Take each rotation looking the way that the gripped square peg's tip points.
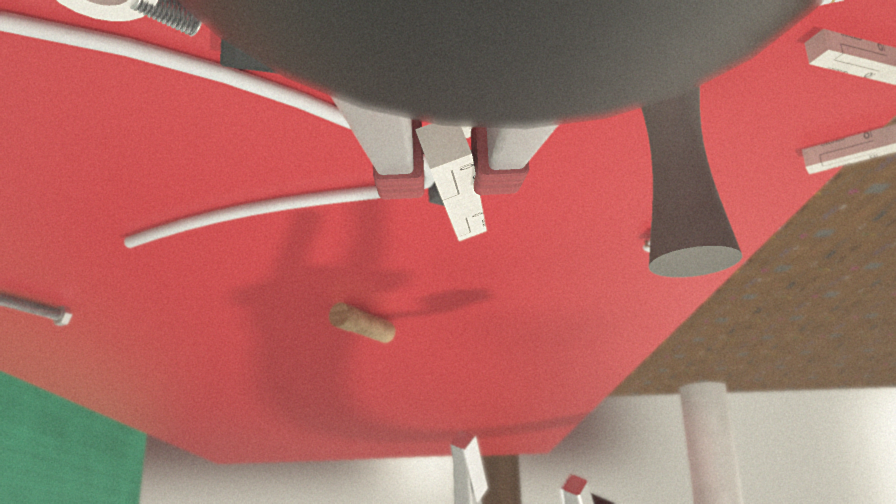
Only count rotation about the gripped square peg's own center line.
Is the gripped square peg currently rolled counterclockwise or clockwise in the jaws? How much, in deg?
counterclockwise, 17°
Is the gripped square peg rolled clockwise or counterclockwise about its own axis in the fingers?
counterclockwise
